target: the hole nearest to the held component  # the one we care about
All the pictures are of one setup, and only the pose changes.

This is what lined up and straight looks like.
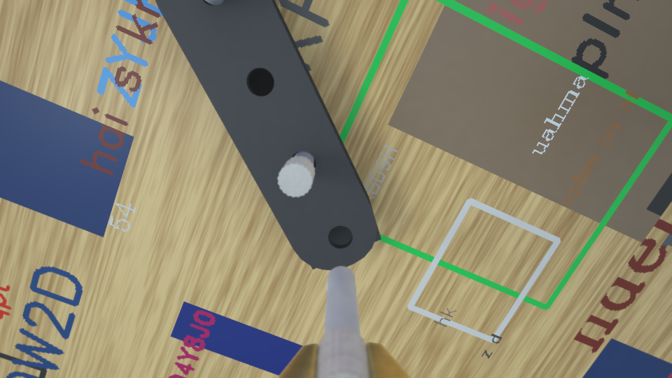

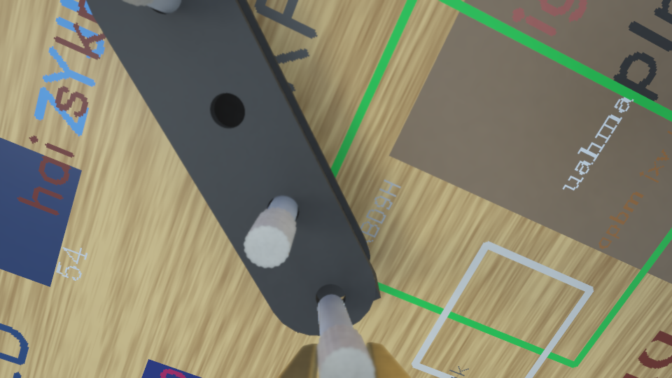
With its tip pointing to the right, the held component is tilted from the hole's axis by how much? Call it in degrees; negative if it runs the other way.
-4.2
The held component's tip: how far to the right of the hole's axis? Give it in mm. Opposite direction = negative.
0
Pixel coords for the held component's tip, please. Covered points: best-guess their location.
(331, 307)
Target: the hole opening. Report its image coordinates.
(330, 297)

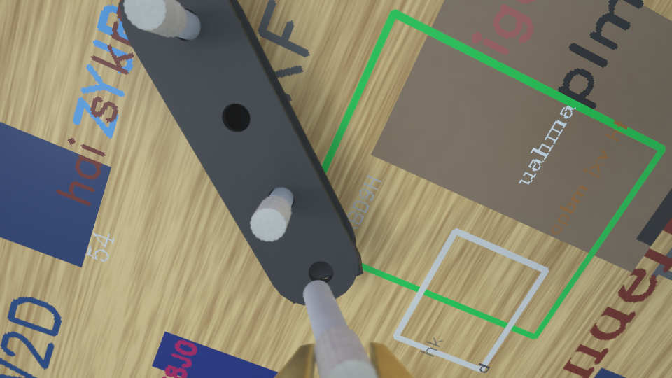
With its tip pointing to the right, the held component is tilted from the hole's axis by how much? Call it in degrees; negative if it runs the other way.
-10.3
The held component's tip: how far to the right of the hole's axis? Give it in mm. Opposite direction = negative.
-1
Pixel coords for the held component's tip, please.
(316, 292)
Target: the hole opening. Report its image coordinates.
(320, 272)

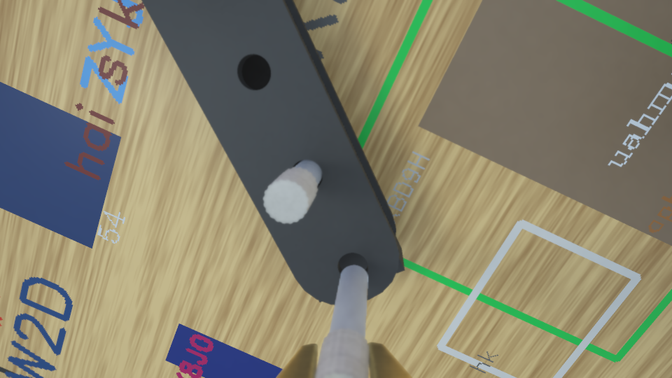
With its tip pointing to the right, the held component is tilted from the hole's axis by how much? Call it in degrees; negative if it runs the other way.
0.0
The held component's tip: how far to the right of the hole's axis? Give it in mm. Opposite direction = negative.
1
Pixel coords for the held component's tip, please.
(354, 276)
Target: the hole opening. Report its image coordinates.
(352, 266)

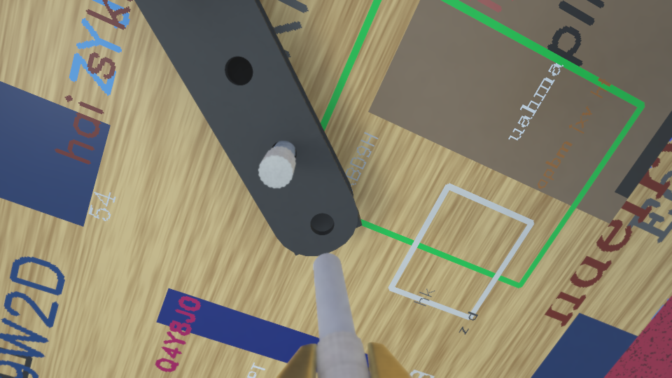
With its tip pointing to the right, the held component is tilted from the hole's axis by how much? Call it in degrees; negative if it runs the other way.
-3.8
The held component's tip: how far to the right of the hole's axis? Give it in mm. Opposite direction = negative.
1
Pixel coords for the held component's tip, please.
(326, 263)
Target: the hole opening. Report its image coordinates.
(322, 224)
